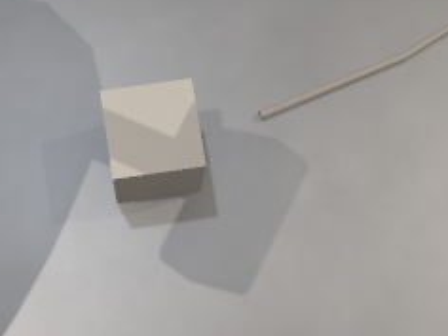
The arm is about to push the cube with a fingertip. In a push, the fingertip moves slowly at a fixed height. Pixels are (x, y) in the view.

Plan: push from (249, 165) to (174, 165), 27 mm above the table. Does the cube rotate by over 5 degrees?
Yes.
